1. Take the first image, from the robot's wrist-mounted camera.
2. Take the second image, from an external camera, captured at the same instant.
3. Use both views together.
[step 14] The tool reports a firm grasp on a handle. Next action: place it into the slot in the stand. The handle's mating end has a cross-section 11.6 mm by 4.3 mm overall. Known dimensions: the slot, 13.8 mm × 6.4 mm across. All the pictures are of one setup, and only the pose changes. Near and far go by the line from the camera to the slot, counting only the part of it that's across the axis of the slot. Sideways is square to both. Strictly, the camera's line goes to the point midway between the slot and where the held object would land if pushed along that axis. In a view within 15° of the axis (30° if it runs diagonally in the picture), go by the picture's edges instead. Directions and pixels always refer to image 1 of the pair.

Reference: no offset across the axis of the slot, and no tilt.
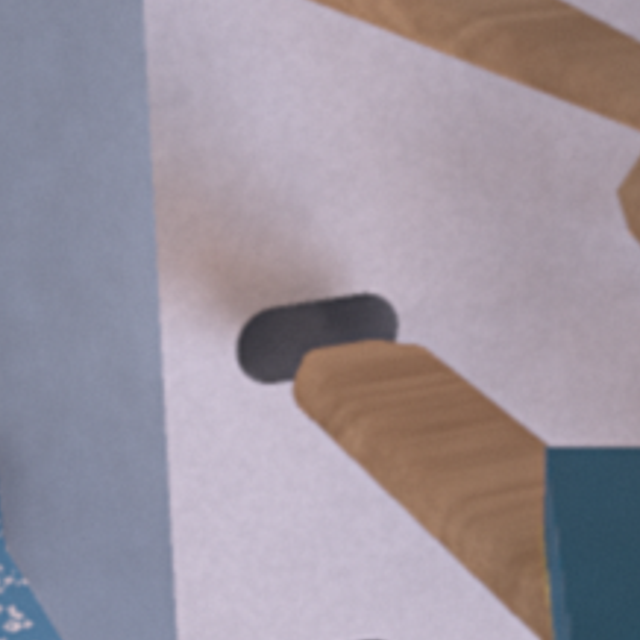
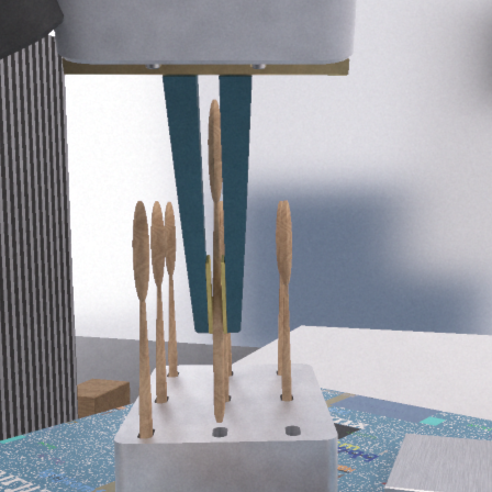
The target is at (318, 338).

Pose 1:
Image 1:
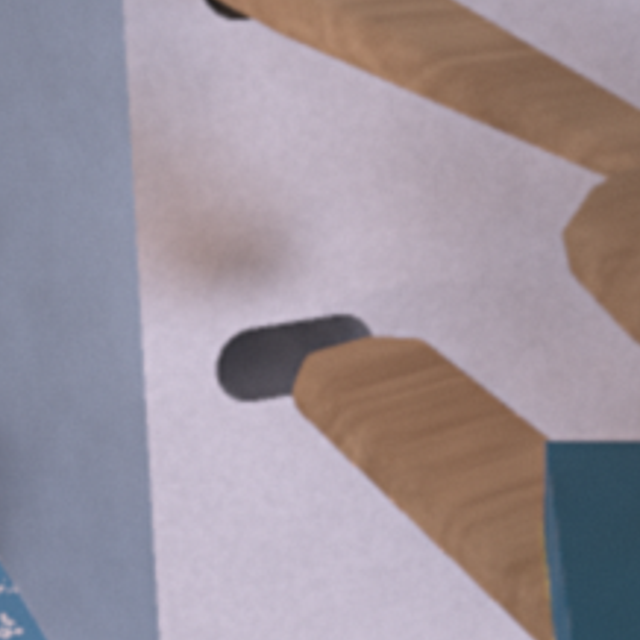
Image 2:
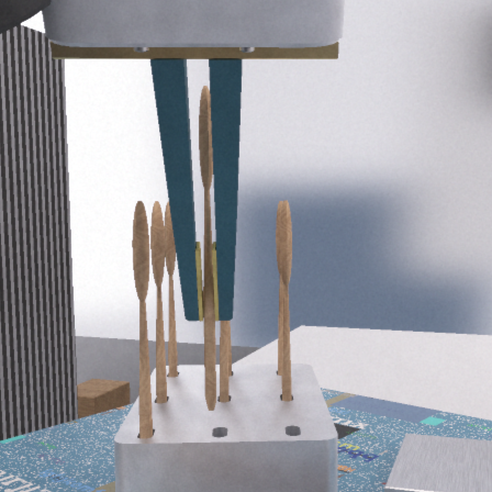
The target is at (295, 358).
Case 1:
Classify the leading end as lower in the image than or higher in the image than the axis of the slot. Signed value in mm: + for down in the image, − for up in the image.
-3.6
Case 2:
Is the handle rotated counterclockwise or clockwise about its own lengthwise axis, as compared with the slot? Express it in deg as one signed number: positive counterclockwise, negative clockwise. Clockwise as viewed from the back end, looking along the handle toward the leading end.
7
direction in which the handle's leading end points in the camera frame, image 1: [-0.42, -0.37, 0.83]

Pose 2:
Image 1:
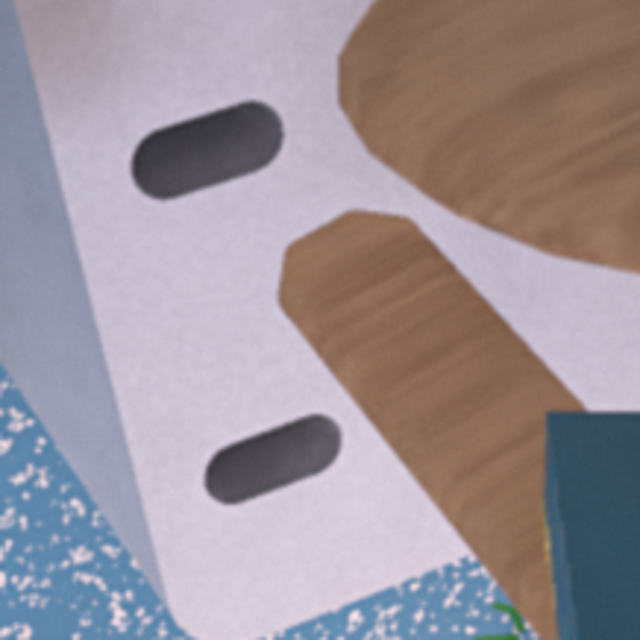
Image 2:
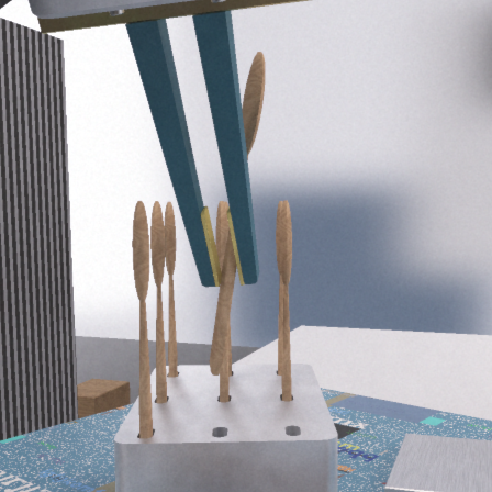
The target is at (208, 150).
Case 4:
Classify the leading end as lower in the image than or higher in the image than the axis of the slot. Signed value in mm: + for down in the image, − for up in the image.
-1.9
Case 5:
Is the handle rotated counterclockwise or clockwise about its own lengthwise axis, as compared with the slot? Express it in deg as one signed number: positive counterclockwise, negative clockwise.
13
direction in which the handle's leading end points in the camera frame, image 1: [-0.45, -0.56, 0.70]

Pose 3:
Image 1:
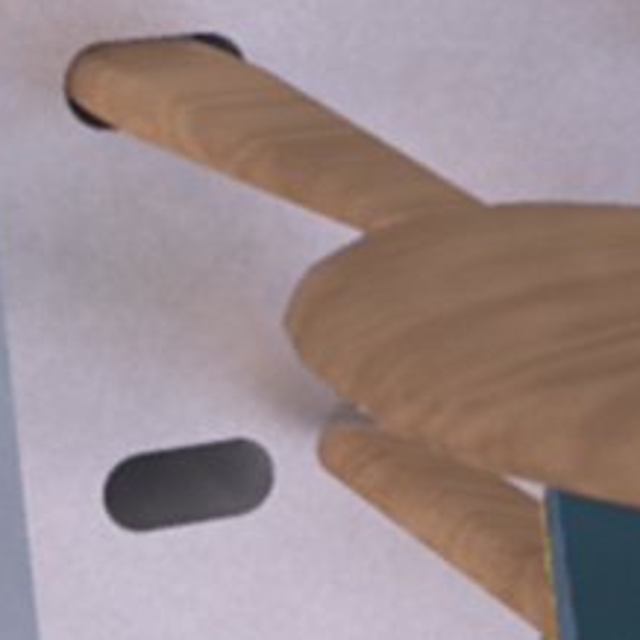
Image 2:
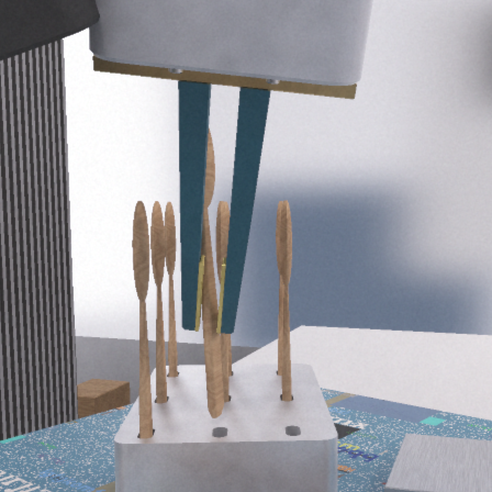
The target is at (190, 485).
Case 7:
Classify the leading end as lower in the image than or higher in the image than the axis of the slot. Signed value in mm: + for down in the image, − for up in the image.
-2.6
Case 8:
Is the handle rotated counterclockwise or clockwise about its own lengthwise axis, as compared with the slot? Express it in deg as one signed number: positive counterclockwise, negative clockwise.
-20
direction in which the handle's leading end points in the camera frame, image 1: [-0.37, -0.24, 0.90]

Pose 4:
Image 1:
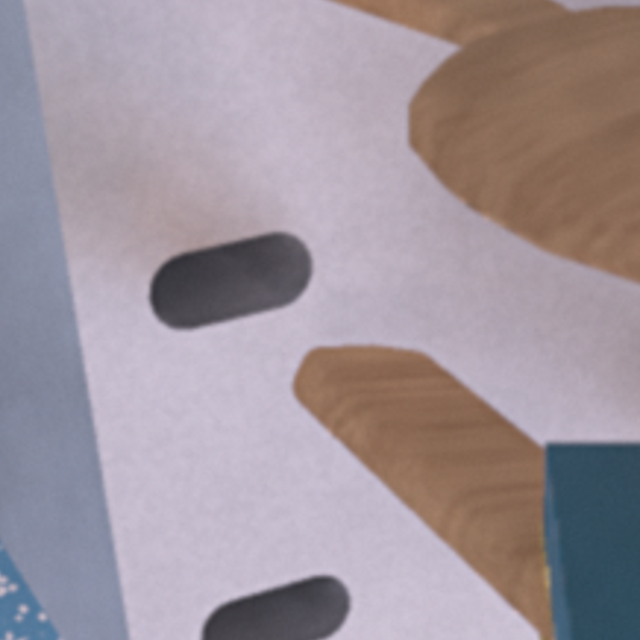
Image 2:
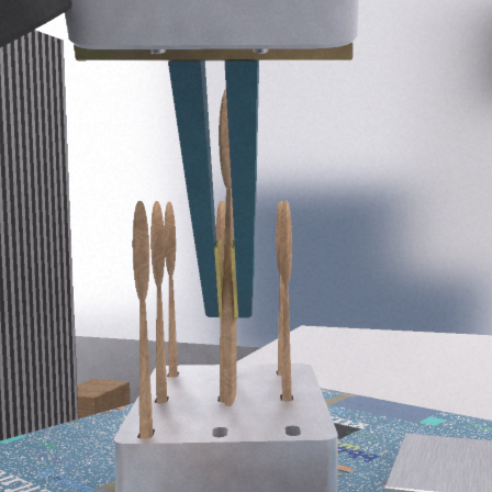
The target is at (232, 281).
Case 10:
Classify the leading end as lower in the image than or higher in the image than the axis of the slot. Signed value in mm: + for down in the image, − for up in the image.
3.8
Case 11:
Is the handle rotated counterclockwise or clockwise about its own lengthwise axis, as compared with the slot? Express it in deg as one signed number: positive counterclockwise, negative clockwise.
-11
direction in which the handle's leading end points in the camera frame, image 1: [-0.42, -0.37, 0.83]

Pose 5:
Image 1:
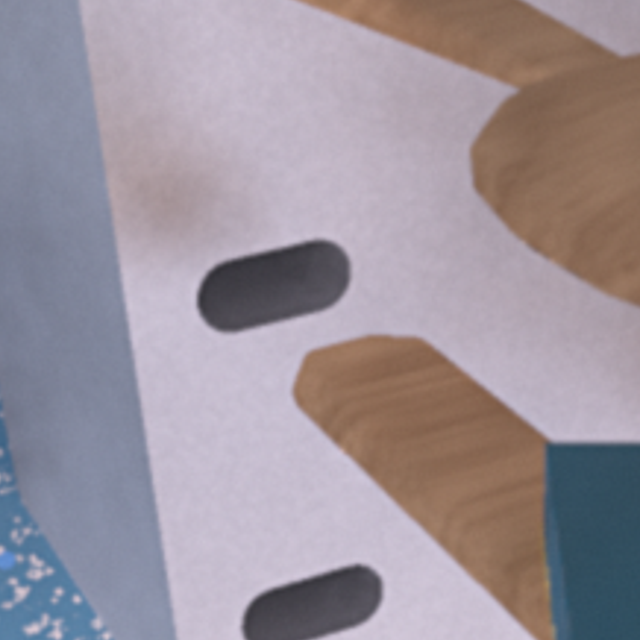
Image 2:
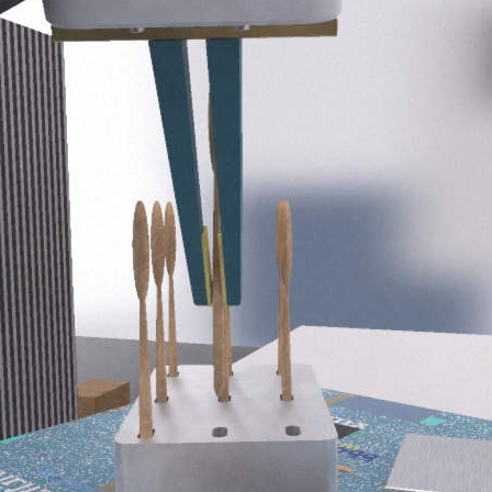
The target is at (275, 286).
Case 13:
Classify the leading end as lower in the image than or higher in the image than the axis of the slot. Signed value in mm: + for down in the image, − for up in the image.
0.1
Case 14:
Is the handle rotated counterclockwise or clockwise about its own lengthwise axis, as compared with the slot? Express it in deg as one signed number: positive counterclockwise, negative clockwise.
0
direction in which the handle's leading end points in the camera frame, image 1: [-0.42, -0.38, 0.83]
